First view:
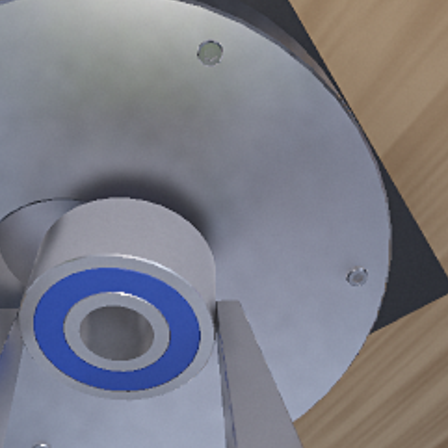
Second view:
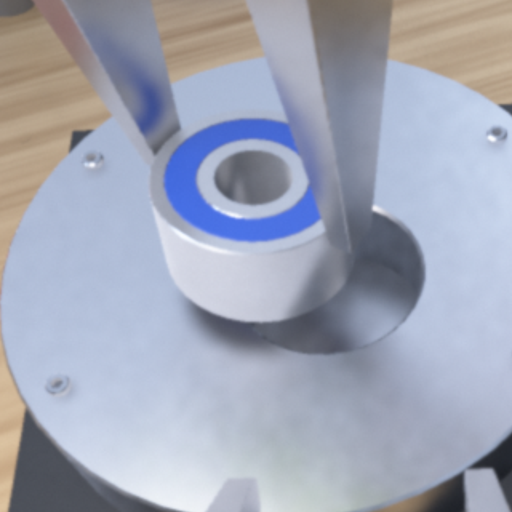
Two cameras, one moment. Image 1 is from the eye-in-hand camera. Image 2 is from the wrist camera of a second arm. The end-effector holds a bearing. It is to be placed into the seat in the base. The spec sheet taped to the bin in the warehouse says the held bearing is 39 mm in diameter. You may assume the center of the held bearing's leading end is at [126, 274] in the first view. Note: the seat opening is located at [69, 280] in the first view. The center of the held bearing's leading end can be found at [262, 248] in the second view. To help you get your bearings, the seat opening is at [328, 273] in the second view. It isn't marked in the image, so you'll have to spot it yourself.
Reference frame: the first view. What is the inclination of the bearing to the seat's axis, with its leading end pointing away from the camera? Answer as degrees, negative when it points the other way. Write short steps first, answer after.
If it were straight, the bearing would be seen about 32° from end-on
It's seen about 38° from end-on
Its rear end leans 38 - 32 = 6° farther from the camera, so its leading end points closer to the camera
Final answer: -6
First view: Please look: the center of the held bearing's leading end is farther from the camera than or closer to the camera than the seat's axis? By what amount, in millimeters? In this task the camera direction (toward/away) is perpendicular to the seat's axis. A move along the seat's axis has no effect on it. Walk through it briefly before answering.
The first view: leading end at [126, 274], seat at [69, 280]
The second view: leading end at [262, 248], seat at [328, 273]
Let g be the gap along the axis, d the offset away from the first view's camera, and s the offset to the right in the first view
s ≈ 12.3 mm
In the first view it looks -3.8 mm out along the axis: 0.54 g + 0.84 d - 0.06 s = -3.8
In the second view it looks -12.6 mm across the axis (right is positive): 0.81 d - 0.59 s = -12.6
Solving: g = 4.6 mm, d = -6.6 mm
Final answer: 6.6 mm closer
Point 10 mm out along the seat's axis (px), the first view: [64, 305]
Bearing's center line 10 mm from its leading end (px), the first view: [121, 304]
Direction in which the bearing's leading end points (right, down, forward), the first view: [0.05, -0.64, 0.77]
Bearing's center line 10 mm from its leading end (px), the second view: [257, 212]
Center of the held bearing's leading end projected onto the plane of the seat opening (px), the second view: [266, 262]
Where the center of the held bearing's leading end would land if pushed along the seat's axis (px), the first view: [127, 264]
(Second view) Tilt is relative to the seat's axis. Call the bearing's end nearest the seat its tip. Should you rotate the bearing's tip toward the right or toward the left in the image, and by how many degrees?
Toward the right, 7°
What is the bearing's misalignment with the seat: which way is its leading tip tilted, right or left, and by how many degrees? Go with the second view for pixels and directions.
Left, 7 degrees
